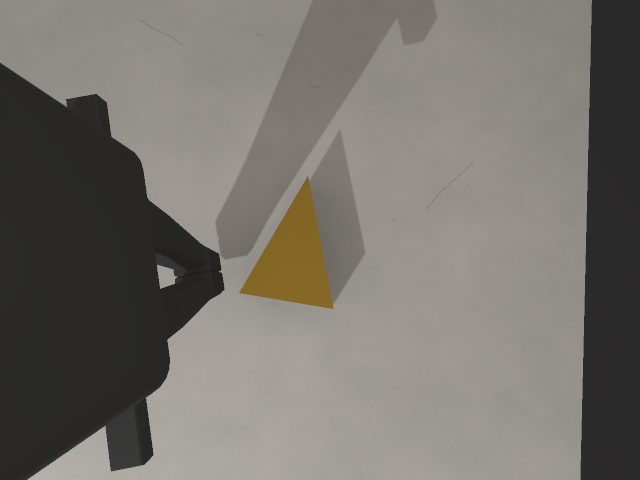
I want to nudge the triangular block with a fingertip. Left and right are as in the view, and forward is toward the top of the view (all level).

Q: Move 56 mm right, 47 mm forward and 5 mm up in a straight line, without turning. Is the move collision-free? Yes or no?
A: No
